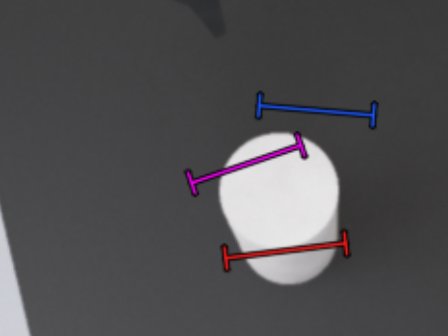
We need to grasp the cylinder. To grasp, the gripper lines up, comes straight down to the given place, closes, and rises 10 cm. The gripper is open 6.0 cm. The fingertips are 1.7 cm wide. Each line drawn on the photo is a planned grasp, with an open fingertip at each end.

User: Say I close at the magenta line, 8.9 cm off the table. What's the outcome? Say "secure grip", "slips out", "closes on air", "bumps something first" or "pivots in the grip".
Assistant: bumps something first
